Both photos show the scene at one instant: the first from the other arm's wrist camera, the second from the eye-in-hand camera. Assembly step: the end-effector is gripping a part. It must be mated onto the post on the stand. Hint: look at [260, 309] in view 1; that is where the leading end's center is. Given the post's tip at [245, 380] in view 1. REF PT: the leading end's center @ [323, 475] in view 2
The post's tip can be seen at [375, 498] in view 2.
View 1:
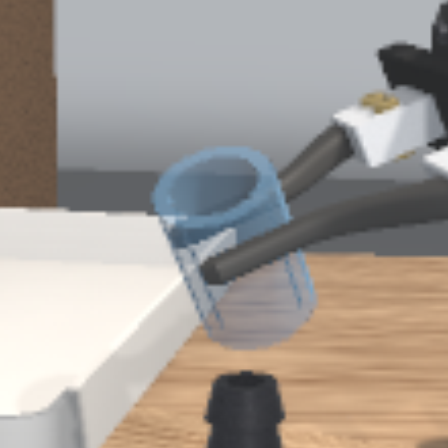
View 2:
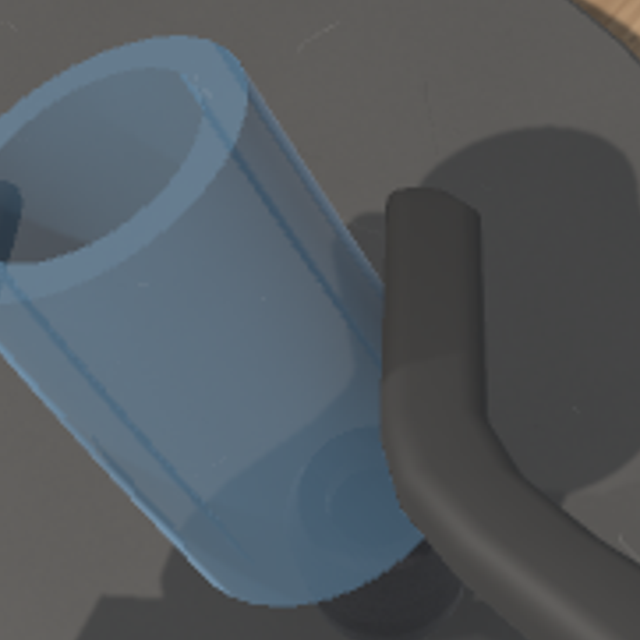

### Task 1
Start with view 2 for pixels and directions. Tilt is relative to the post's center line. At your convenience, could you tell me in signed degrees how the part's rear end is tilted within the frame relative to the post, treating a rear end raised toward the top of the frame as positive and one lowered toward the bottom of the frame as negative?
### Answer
+22°

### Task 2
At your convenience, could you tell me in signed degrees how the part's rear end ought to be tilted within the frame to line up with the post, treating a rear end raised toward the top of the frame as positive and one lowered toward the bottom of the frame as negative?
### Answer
-22°

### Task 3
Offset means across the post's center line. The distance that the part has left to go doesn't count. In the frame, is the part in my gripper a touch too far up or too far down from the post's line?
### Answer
down

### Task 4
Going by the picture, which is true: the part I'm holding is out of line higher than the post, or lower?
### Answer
lower

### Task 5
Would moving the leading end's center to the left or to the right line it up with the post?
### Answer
right

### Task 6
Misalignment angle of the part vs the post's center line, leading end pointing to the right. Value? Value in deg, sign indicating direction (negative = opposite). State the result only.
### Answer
24

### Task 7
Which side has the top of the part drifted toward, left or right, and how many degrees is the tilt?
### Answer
Left, 24°
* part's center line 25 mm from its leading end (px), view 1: [221, 206]
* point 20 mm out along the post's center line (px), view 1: [247, 274]
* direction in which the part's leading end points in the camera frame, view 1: [0.11, 0.72, 0.68]
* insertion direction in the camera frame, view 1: [-0.06, 0.98, 0.20]
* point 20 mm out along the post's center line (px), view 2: [366, 427]
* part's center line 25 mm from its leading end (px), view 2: [125, 221]
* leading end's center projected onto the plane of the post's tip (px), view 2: [335, 521]
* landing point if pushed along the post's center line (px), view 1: [258, 384]
